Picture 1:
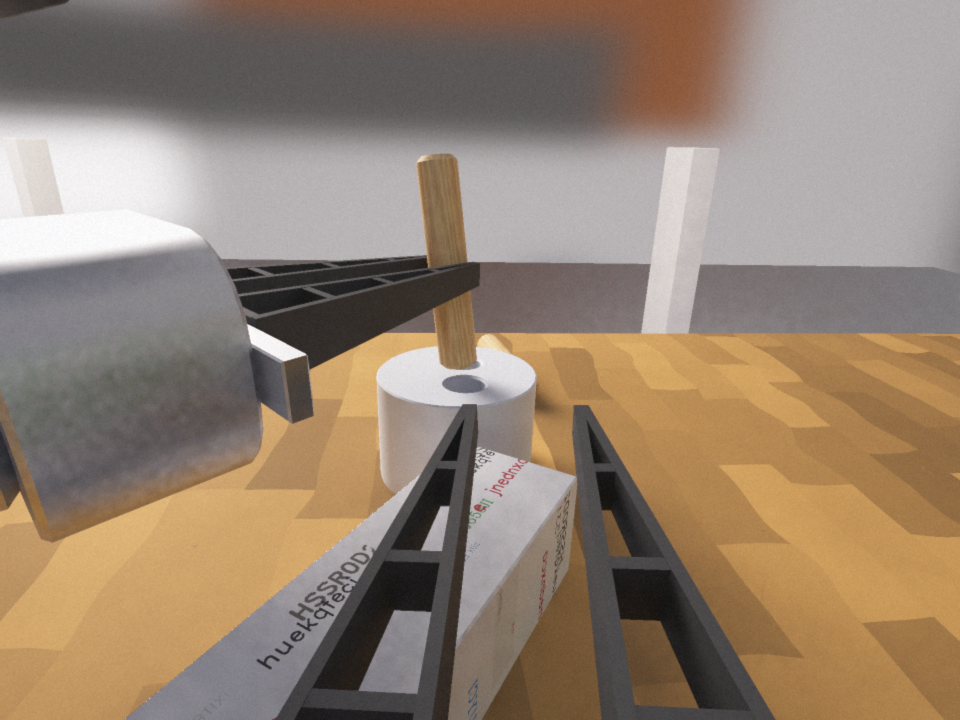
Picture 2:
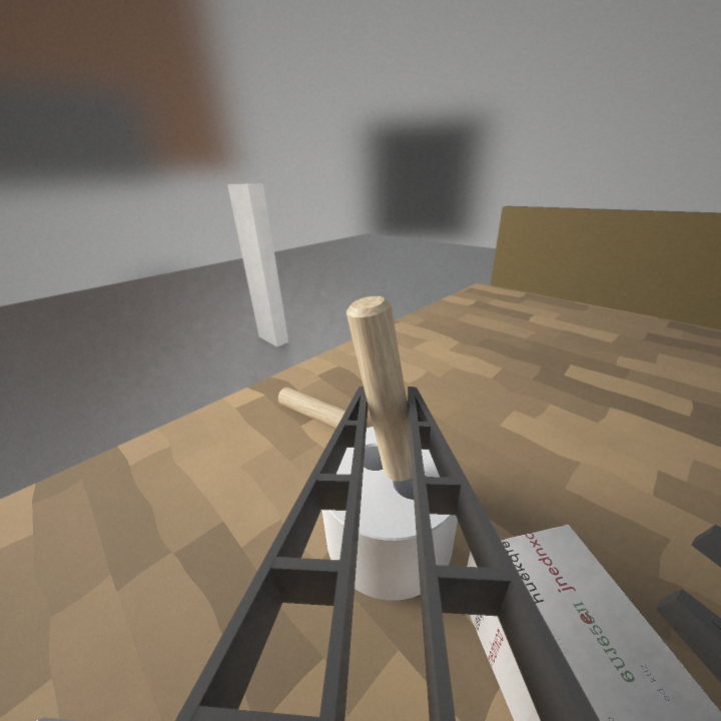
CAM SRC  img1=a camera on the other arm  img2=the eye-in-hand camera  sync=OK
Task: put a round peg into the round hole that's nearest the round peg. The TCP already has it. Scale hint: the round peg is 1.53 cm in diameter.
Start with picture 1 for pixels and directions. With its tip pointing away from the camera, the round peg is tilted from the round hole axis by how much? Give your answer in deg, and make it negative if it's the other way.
-6
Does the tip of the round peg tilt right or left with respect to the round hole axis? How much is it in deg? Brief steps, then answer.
Tip at [458, 365]
50 mm back along its center line: [445, 239]
If it were straight, that would be at [460, 240]
The difference has a component of 15.5 px left
At about 2.66 px/mm, that's 15.5 / 2.66 = 5.8 mm
Its back end leans asin(5.8 / 50) = 7° that way, so its tip points right
Answer: 7 degrees right
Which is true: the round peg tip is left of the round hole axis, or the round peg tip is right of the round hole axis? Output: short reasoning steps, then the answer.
Tip at [458, 365], round hole at [465, 383]
Gap along the axis ≈ 5.6 mm
Pushed straight in, it lands at [458, 378]
Its miss has a component of 6.6 px left
Scale that way ≈ 2.48 px/mm
Offset = 6.6 / 2.48 = 2.7 mm
Answer: left
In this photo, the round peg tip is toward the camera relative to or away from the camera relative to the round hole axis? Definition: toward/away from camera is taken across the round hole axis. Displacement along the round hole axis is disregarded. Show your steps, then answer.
Picture 1: tip at [458, 365], round hole at [465, 383]
Picture 2: tip at [400, 470], round hole at [413, 482]
Let g be the gap along the axis, d the offset away from picture 1's camera, and s the offset to the right in picture 1
s ≈ -2.6 mm
In picture 1 it looks 7.2 mm out along the axis: 0.92 g + 0.4 d = 7.2
In picture 2 it looks -5.8 mm across the axis (right is positive): -0.79 d + 0.62 s = -5.8
Solving: g = 5.5 mm, d = 5.3 mm
Answer: away
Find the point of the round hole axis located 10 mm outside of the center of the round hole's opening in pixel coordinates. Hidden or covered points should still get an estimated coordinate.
[465, 360]
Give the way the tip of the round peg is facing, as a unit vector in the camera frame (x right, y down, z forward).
[0.09, 0.96, 0.26]
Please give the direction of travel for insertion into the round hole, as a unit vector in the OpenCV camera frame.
[-0.03, 0.93, 0.36]
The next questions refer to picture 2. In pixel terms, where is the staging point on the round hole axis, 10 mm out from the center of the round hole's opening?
[414, 466]
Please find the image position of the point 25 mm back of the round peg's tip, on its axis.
[392, 428]
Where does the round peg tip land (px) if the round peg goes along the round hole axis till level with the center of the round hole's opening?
[400, 478]
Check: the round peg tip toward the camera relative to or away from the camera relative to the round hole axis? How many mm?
1.4 mm away
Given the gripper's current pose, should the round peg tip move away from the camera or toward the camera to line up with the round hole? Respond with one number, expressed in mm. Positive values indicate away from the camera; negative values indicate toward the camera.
-1.4
